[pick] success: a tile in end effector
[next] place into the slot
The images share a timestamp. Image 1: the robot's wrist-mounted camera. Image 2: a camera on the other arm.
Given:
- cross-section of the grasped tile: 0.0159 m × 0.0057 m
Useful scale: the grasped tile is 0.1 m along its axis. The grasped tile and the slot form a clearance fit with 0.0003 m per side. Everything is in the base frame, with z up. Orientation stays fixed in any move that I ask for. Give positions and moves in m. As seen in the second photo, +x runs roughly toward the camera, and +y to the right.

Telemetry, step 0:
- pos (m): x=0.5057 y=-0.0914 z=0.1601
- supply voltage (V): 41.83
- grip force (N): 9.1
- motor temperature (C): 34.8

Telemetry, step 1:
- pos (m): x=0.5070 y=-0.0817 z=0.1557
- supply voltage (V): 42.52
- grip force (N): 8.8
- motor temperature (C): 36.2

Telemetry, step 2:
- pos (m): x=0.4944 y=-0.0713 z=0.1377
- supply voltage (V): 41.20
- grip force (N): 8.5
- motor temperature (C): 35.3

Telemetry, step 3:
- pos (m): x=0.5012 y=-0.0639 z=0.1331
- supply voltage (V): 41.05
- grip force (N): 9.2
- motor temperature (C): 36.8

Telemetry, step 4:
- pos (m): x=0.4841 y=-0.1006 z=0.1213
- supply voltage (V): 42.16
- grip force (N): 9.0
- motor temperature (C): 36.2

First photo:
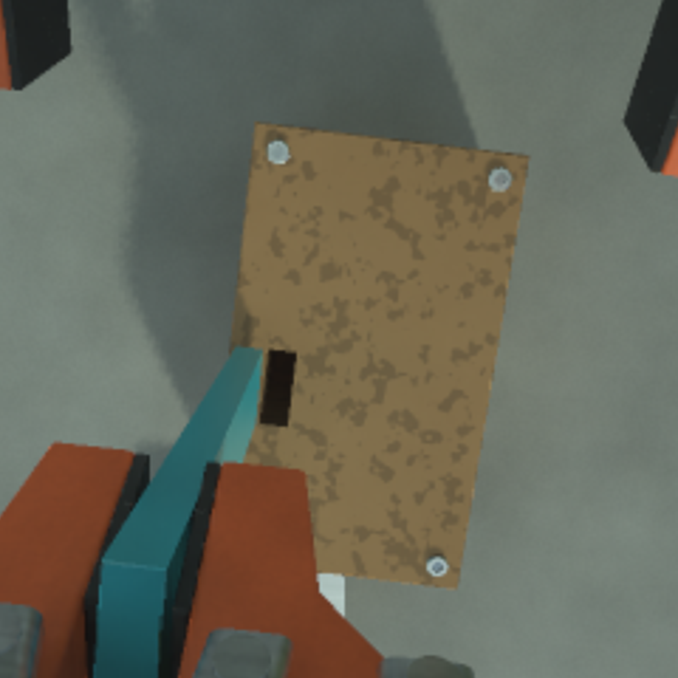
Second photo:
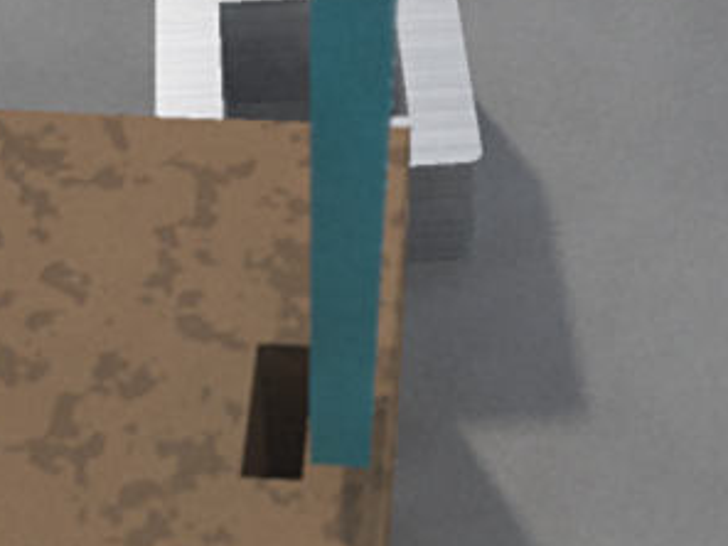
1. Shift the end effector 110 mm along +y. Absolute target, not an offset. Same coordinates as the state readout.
x=0.4841 y=0.0094 z=0.1213

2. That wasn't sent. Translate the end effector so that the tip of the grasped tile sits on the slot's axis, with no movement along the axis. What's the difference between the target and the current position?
x=-0.0007 y=-0.0067 z=0.0000
